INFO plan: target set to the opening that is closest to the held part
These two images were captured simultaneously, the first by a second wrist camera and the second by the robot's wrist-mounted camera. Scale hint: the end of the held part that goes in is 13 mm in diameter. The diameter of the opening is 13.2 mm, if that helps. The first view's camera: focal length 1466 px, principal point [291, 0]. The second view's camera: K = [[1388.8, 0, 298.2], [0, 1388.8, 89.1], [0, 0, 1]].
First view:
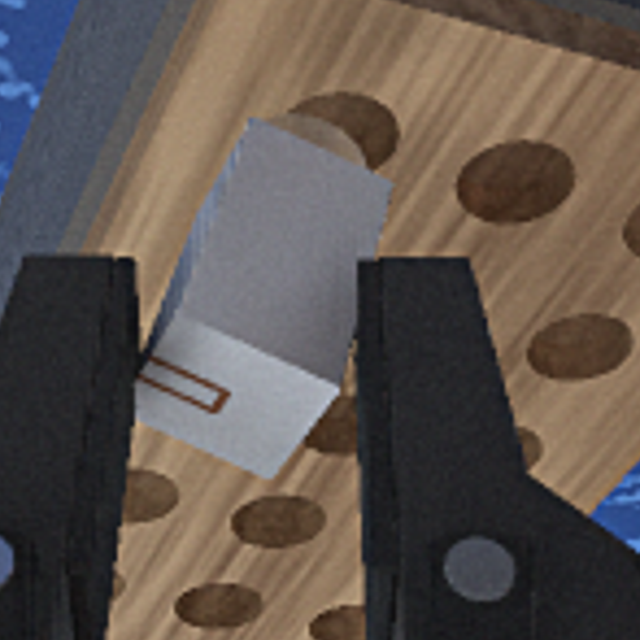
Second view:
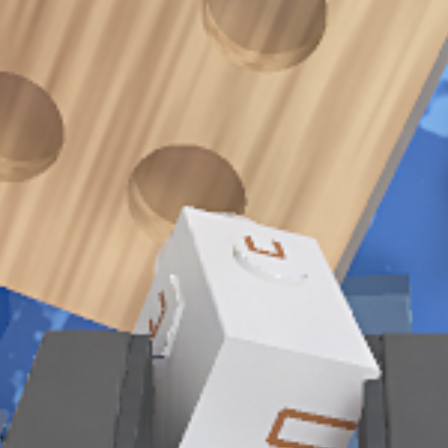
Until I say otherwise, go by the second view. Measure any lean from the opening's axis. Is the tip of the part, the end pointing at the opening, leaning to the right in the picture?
No
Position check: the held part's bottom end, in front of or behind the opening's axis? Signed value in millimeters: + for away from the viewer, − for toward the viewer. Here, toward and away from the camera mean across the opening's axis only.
3
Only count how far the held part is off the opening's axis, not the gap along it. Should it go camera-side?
Yes.
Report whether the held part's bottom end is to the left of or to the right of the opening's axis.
right
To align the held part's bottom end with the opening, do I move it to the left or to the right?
left
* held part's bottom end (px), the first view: [305, 160]
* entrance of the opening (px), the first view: [337, 138]
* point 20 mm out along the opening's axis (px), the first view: [353, 287]
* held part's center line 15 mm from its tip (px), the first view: [267, 273]
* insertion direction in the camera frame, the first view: [-0.05, -0.63, 0.77]
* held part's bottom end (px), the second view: [214, 264]
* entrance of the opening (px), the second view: [186, 198]
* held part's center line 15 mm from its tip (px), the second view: [240, 341]
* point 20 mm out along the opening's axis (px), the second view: [157, 292]
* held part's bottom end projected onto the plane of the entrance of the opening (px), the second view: [221, 232]
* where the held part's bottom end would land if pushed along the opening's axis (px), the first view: [301, 111]
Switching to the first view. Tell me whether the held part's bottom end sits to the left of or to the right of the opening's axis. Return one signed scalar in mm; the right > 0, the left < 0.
-3
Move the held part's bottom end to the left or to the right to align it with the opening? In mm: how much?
3 mm right
